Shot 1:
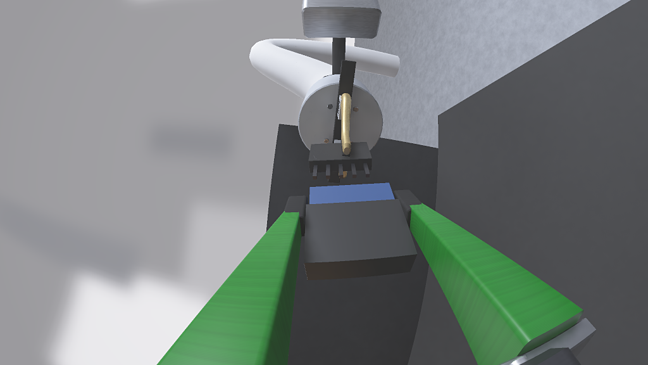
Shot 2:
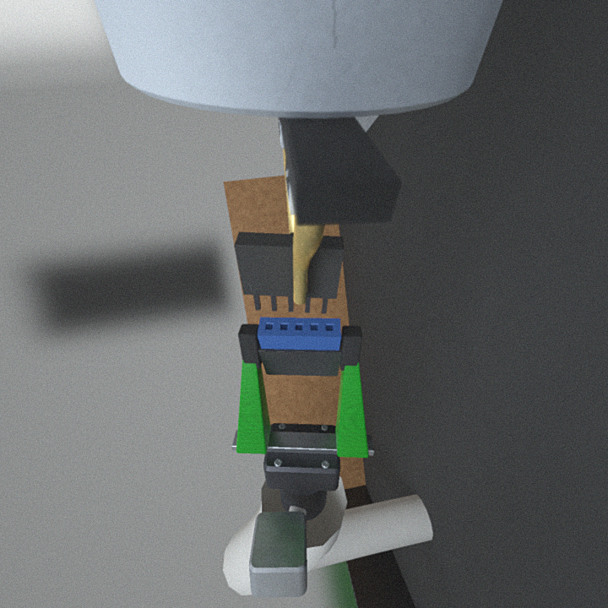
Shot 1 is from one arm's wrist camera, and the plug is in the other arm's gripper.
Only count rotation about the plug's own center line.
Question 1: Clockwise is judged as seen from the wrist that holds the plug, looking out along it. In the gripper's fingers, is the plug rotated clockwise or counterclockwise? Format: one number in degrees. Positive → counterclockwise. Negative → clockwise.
-9
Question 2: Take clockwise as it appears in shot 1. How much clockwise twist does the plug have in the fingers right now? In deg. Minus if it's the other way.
-9
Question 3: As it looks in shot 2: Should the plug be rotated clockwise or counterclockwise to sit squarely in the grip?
counterclockwise
